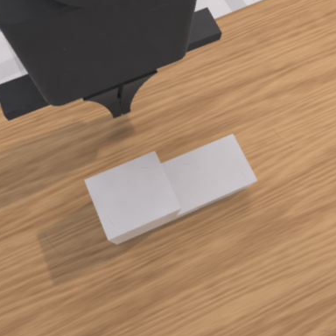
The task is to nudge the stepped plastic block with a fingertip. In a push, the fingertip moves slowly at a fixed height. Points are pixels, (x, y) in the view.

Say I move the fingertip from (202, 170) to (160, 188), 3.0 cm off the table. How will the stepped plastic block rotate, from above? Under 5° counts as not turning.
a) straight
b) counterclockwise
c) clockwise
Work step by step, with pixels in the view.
In the view, it goes mostly left.
The center of mass is at (159, 193). Projected to the push's height, it's at (159, 188).
The push's line passes through the center of mass.
Pushing left, through the center of mass, slides it with almost no turn.
Answer: a
